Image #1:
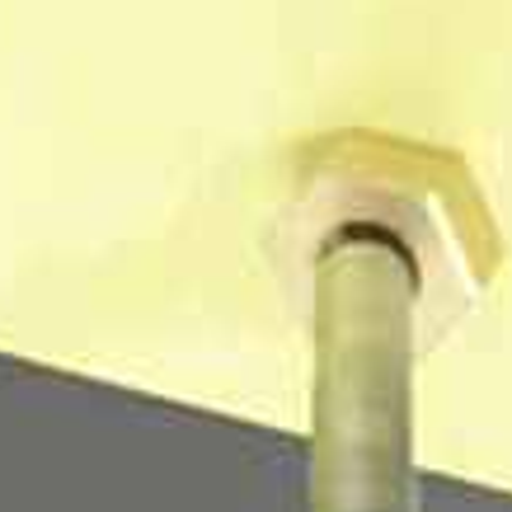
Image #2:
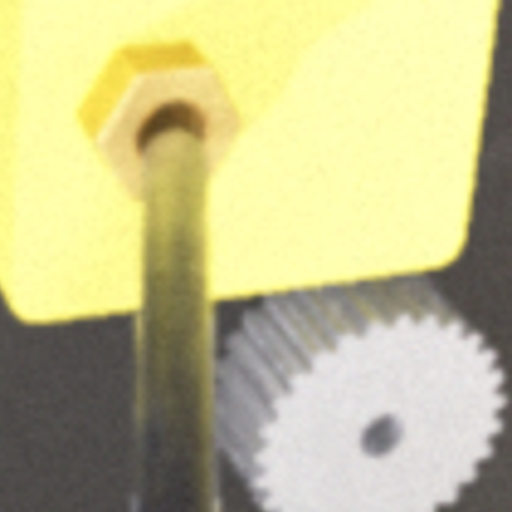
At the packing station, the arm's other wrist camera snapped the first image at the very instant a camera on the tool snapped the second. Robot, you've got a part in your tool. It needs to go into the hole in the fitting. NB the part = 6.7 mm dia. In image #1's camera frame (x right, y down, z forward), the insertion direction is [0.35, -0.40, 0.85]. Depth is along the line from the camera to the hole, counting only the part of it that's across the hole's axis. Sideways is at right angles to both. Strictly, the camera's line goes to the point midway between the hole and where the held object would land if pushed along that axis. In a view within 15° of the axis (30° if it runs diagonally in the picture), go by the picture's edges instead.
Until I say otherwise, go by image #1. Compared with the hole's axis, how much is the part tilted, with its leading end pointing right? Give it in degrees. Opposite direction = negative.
-17.0
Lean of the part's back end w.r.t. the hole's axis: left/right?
right
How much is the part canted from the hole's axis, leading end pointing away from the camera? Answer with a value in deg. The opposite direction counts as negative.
12.1
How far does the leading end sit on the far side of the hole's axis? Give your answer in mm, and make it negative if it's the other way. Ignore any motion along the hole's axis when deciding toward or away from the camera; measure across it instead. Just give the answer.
-1.2
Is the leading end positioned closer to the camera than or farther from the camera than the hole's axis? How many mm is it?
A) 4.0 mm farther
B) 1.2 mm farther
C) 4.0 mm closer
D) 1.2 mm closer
D
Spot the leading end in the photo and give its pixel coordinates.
(362,286)
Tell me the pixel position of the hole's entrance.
(366,270)
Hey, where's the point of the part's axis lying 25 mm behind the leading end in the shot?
(362,484)
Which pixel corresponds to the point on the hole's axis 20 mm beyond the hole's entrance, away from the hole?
(256,415)
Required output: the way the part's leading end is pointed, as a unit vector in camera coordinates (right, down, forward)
[0.00, -0.41, 0.91]
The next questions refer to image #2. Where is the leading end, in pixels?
(175,160)
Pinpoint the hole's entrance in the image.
(173,136)
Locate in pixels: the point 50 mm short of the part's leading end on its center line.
(175,469)
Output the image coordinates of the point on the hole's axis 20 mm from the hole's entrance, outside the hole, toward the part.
(248,230)
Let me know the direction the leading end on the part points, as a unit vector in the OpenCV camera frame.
[0.00, -0.41, 0.91]
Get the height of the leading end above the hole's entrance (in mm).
3.4 mm
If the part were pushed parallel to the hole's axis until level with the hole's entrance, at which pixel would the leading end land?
(163,145)
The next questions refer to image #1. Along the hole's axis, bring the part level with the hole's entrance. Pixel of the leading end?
(380,262)
